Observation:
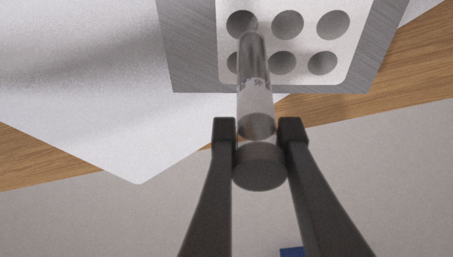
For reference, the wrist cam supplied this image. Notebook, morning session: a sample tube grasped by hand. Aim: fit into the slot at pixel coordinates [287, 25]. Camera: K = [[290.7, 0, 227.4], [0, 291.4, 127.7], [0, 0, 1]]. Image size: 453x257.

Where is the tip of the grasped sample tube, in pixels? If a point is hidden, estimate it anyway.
(251, 42)
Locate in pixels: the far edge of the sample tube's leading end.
(253, 53)
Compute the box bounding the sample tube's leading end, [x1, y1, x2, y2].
[238, 30, 263, 53]
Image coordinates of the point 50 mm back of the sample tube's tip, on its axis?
(254, 88)
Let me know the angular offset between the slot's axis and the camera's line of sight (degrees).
30 degrees
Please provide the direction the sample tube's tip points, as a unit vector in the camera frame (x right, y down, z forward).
[0.03, -0.71, 0.71]
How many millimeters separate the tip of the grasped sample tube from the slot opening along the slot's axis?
11.5 mm
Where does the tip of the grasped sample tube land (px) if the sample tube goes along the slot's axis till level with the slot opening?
(250, 33)
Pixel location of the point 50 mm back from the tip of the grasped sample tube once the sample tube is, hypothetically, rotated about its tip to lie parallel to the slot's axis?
(254, 92)
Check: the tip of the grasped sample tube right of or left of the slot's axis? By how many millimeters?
Left, 25.1 mm
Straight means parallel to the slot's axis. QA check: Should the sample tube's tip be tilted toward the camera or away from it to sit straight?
The tip should be tilted 3° toward the camera.
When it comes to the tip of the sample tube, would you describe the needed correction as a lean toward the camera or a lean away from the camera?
Toward
